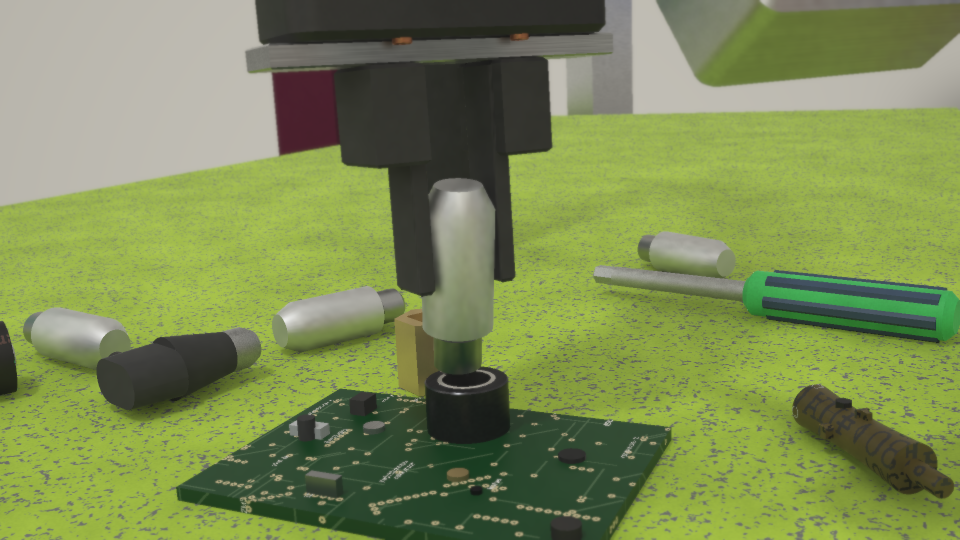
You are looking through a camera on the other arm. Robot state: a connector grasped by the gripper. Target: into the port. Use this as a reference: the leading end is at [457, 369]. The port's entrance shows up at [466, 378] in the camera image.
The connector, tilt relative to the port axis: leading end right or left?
Left
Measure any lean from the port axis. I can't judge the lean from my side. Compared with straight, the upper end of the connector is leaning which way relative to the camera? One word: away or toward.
toward
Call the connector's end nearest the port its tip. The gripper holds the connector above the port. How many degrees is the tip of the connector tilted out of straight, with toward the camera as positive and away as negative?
-10°
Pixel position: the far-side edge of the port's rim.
[465, 371]
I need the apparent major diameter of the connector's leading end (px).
33 px
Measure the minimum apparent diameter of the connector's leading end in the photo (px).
16 px
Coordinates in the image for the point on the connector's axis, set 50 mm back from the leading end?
[458, 205]
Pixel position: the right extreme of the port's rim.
[490, 377]
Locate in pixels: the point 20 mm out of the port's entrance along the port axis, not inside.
[462, 312]
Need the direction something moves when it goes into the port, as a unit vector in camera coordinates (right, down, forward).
[0.04, 0.98, 0.21]
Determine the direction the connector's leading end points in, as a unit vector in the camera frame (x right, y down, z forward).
[-0.01, 0.93, 0.37]
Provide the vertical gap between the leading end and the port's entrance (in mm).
2.6 mm
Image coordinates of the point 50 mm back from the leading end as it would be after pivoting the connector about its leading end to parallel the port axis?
[448, 198]
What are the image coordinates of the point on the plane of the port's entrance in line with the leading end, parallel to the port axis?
[458, 378]
